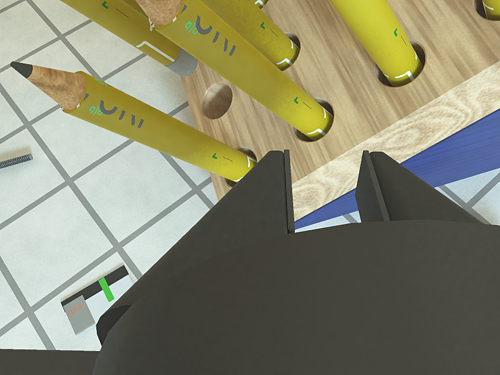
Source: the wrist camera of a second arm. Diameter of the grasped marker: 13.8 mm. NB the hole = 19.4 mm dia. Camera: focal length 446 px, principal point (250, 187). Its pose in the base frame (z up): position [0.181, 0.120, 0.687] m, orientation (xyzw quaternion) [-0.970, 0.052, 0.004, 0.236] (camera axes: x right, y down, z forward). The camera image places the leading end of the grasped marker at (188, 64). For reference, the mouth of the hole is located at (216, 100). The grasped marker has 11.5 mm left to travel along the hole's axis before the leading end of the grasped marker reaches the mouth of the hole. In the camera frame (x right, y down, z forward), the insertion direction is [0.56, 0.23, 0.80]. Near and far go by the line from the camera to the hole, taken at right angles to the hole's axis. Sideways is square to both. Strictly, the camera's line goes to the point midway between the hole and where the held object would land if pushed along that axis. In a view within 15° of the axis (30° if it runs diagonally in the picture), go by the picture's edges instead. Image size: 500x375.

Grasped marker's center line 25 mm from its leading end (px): (152, 40)
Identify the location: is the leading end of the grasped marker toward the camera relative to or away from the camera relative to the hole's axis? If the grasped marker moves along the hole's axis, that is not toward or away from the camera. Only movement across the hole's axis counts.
Away
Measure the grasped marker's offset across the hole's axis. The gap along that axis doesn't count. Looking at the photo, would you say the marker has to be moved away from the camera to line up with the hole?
No
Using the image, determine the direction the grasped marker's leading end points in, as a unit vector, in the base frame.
[0.54, 0.11, -0.83]
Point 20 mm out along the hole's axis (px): (189, 84)
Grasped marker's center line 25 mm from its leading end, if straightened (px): (152, 40)
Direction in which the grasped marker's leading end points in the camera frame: [0.56, 0.23, 0.80]
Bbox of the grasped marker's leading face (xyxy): [180, 53, 197, 75]
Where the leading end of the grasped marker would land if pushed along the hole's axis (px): (203, 74)
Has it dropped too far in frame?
No
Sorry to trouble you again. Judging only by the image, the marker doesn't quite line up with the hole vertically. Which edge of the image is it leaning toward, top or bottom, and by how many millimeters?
Top, 7.7 mm
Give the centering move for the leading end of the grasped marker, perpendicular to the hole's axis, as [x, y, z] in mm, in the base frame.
[5.8, -19.1, 1.3]
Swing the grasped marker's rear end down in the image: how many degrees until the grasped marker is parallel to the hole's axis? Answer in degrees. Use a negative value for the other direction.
0
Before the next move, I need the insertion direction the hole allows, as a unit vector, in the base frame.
[0.54, 0.11, -0.83]
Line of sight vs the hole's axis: 46°
